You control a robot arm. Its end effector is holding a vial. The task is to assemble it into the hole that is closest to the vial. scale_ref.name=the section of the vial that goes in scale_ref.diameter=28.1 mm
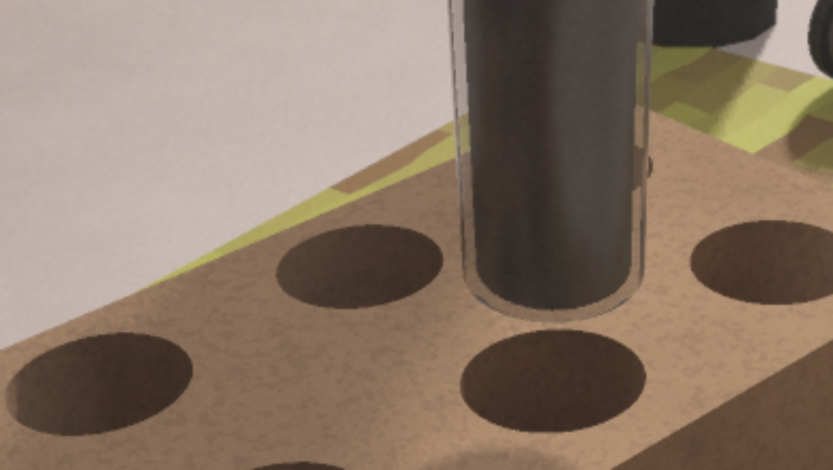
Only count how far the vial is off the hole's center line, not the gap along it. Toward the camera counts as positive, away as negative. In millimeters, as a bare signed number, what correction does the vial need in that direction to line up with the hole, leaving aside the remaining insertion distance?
2

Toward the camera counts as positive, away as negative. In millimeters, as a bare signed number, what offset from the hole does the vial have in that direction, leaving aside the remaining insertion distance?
-2

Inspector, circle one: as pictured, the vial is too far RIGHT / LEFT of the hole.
Right

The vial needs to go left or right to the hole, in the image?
Left

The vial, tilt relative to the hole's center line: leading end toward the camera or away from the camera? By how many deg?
away, 5°

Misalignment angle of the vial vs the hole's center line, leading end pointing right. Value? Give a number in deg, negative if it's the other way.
-2

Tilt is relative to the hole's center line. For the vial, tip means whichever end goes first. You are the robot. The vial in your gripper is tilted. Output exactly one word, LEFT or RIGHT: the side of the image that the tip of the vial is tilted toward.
LEFT

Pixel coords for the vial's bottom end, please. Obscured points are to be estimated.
(553, 273)

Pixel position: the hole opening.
(552, 379)

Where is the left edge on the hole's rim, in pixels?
(459, 384)

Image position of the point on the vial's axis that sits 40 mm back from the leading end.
(550, 34)

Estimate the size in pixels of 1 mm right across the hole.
6.2

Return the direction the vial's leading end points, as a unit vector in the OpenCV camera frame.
[-0.01, 0.73, 0.68]

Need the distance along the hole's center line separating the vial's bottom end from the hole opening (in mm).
18 mm

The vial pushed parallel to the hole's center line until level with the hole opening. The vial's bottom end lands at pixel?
(559, 371)
